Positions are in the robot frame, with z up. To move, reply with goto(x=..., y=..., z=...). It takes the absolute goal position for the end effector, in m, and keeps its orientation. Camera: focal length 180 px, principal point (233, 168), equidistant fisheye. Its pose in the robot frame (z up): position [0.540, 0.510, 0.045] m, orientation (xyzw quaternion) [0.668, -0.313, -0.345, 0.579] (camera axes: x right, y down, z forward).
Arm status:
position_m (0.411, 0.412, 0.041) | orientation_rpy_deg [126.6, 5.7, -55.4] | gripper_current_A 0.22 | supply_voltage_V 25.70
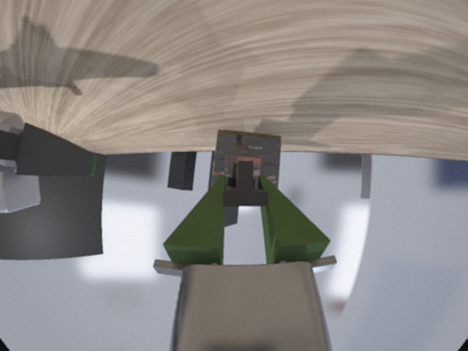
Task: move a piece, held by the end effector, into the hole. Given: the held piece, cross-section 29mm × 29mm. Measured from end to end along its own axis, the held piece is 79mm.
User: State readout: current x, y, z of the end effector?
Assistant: (0.411, 0.412, 0.041)
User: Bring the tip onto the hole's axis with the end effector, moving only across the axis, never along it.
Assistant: goto(x=0.411, y=0.412, z=0.030)
